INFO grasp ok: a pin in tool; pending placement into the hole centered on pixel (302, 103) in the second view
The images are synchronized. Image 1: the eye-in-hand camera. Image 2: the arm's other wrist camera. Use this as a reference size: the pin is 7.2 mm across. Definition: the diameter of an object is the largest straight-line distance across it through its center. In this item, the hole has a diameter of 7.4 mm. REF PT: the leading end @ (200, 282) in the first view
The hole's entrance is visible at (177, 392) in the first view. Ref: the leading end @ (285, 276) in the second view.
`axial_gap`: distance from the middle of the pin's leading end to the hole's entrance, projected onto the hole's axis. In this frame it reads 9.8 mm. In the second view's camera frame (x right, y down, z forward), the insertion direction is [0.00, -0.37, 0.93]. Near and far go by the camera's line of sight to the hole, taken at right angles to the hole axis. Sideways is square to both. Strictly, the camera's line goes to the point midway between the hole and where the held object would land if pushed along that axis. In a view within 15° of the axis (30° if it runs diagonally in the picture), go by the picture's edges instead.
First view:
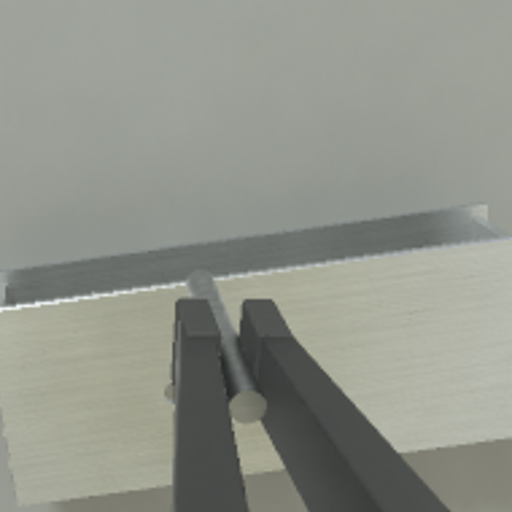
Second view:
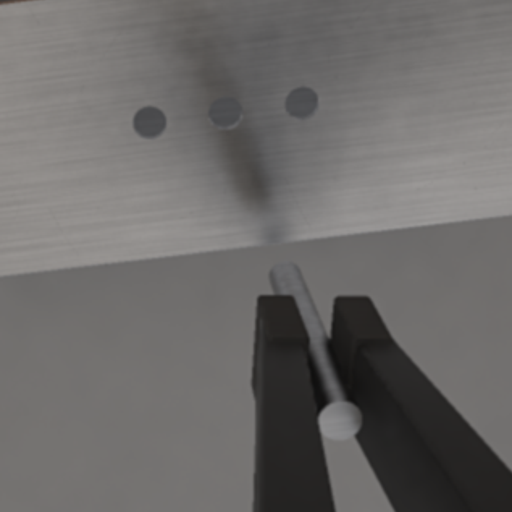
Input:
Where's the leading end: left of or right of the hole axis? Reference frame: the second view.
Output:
Left

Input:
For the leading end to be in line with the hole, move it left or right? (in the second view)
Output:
Right

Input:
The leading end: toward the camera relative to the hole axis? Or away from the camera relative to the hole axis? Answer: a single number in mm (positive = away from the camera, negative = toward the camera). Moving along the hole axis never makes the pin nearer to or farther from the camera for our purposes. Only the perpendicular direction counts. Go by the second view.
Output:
32.2

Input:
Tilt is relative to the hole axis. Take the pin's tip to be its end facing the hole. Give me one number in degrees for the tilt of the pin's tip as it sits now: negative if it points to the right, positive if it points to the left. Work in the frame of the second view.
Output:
+1.8°

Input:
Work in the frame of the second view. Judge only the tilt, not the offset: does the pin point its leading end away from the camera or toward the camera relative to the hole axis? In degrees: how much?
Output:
1.1° away

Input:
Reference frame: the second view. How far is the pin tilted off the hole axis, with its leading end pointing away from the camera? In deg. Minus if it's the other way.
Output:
1.1
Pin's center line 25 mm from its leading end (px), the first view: (216, 324)
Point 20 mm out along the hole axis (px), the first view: (189, 429)
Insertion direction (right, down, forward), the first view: [-0.04, -0.31, 0.95]
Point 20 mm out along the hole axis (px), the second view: (316, 129)
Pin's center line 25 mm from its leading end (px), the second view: (303, 325)
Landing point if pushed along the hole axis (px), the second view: (279, 258)
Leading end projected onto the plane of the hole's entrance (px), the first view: (193, 269)
